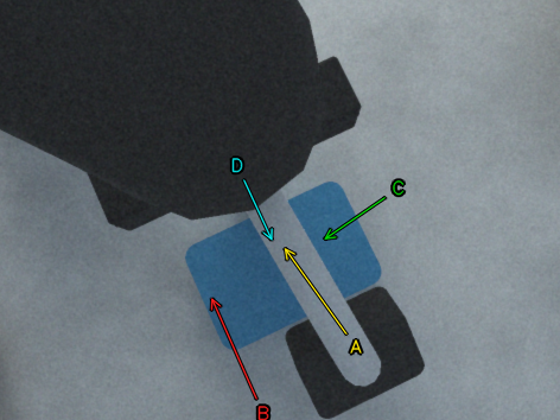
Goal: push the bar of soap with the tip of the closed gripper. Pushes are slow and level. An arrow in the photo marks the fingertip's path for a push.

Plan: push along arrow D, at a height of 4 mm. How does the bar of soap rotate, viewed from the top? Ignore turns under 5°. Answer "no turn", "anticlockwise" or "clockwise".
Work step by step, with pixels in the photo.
The push goes from (244, 180) to (271, 239).
In the photo, it goes mostly down.
The center of mass is at (283, 265).
The push's line passes through the center of mass.
Pushing down, through the center of mass, slides it with almost no turn.
Answer: no turn
